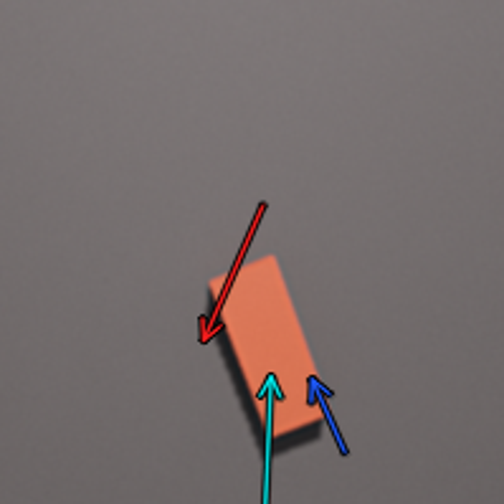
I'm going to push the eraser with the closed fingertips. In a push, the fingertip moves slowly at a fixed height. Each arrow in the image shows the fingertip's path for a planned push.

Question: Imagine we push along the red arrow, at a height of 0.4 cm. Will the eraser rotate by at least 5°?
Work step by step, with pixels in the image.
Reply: The push goes from (263, 205) to (203, 340).
In the image, it goes mostly down.
The center of mass is at (270, 347).
The push's line passes left of the center of mass.
Pushing down, left of the center of mass, turns it counterclockwise.
Answer: Yes.
